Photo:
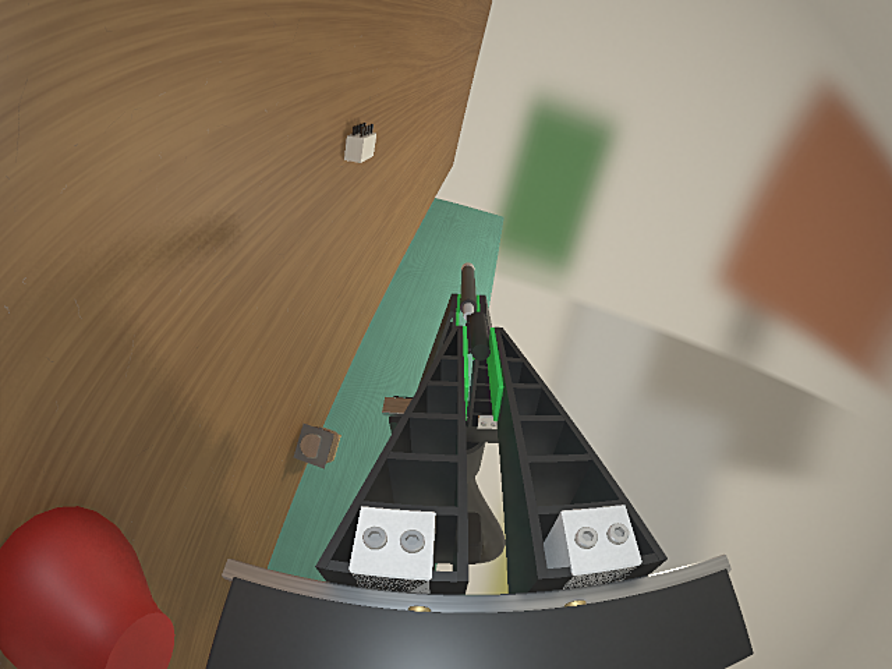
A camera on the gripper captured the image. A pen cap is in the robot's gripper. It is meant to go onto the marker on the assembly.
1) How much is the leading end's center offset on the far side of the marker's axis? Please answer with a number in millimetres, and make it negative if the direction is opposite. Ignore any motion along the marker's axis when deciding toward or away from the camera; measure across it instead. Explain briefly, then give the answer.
Leading end at (477, 318), marker at (468, 323)
Gap along the axis ≈ 0.9 mm
Pushed straight on, it lands at (477, 317)
Its miss has a component of 5.6 px to the near side
Scale that way ≈ 1.77 px/mm
Offset = 5.6 / 1.77 = 3.2 mm
Answer: -3.2

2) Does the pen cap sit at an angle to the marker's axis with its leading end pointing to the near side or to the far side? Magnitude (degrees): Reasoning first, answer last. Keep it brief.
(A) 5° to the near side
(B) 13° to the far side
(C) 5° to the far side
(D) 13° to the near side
If it were straight, the pen cap would be seen about 22° from end-on
It's seen about 27° from end-on
Its tail end leans 27 - 22 = 5° to the far side, so its leading end points to the near side
Answer: A

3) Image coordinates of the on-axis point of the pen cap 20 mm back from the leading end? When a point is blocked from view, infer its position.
(479, 337)

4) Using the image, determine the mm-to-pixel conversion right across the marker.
1.9

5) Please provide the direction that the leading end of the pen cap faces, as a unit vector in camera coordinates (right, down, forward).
[0.03, -0.49, 0.87]

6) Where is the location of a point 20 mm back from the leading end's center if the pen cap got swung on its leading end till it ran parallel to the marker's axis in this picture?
(478, 334)
